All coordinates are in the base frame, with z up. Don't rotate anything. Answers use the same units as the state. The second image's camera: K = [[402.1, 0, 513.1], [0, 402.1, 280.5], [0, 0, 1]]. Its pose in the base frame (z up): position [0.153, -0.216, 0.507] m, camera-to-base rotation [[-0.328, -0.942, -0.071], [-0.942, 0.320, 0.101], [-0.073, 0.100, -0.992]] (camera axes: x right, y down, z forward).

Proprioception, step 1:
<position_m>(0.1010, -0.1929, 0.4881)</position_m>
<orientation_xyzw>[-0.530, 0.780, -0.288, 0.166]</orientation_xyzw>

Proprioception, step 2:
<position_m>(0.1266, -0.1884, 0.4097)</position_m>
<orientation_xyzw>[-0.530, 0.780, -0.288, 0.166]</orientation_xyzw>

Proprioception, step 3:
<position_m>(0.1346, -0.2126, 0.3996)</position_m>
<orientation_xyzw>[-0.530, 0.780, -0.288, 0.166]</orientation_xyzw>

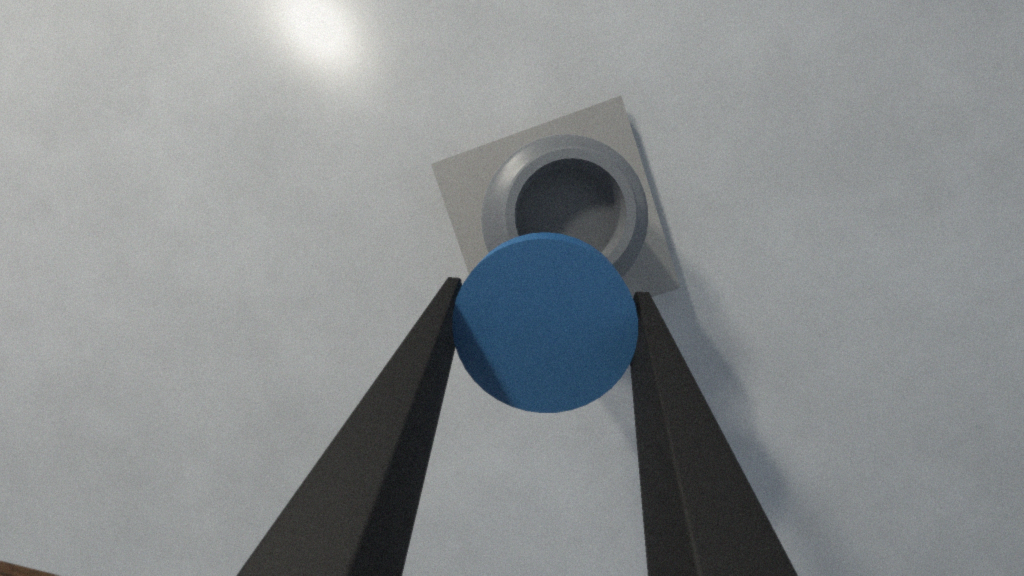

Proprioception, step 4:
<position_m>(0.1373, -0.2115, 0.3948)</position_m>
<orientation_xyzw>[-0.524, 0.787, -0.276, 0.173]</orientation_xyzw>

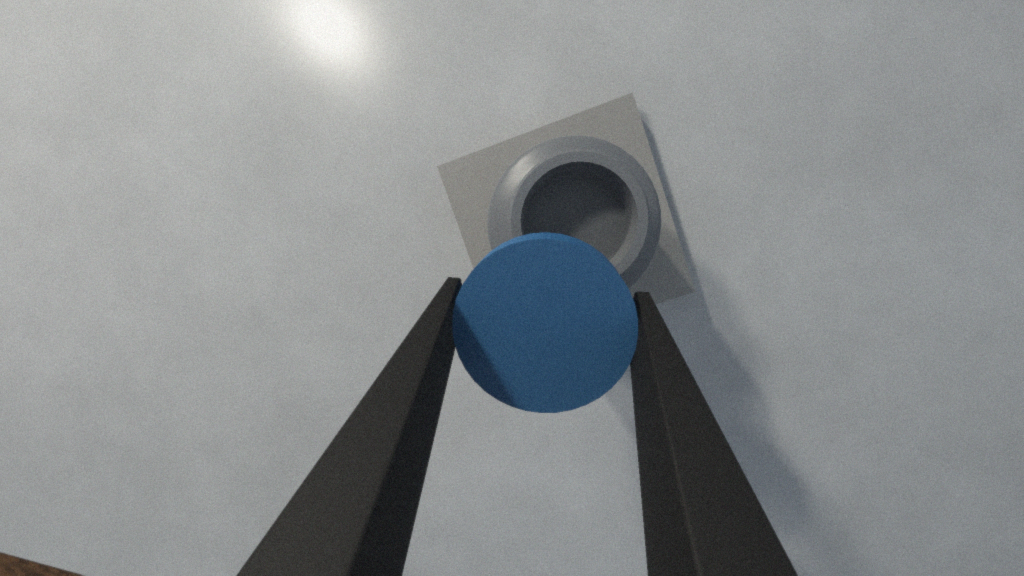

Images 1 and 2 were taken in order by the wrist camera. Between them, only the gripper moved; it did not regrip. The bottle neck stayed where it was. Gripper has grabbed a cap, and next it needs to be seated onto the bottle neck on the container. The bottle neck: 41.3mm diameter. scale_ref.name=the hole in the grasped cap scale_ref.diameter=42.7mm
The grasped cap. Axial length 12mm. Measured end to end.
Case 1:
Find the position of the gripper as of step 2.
(0.1266, -0.1884, 0.4097)
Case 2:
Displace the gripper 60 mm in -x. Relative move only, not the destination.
(-0.0600, 0.0000, 0.0000)
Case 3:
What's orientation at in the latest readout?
[-0.524, 0.787, -0.276, 0.173]
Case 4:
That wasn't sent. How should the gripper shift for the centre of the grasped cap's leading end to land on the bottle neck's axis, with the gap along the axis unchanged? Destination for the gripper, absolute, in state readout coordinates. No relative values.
(0.1594, -0.2296, 0.3948)
